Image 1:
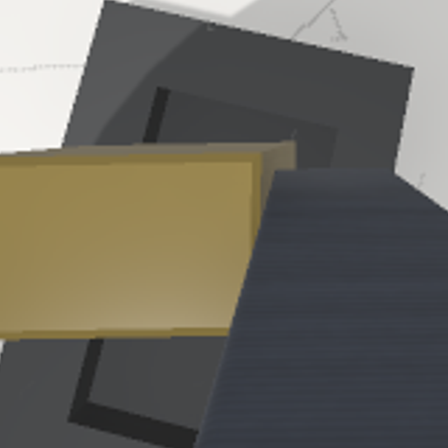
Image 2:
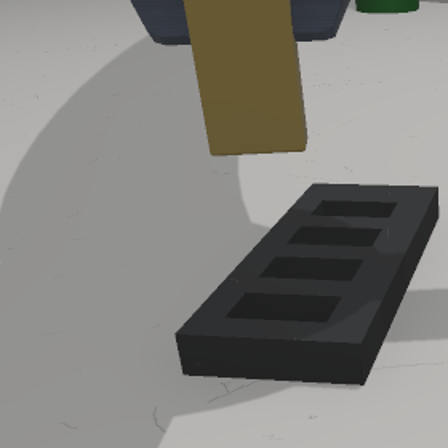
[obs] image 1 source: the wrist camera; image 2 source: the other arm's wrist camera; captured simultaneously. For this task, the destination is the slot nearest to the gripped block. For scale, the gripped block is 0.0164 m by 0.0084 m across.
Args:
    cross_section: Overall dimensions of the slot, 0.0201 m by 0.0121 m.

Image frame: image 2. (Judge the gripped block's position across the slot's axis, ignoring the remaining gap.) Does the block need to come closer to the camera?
Yes.

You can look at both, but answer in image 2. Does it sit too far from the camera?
Yes.

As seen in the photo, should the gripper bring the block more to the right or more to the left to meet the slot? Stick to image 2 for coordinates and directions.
It should bring it more to the right.

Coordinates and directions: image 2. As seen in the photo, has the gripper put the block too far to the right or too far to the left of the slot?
It has put it too far to the left.

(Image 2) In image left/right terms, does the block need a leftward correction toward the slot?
No
